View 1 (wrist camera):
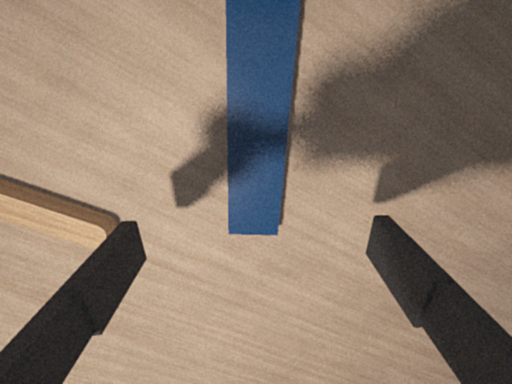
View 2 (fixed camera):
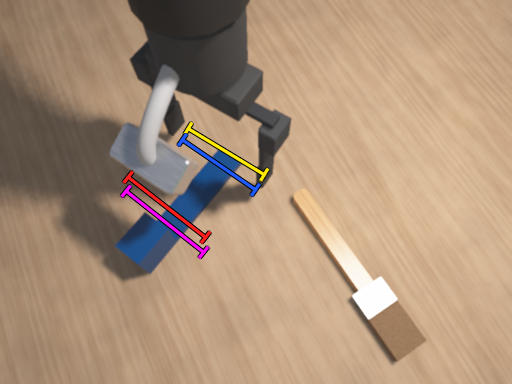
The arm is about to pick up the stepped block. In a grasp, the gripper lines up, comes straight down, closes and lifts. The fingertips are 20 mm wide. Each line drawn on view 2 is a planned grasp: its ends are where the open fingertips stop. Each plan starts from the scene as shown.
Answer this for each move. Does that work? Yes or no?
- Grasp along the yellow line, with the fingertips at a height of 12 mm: No
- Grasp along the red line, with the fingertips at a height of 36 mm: No
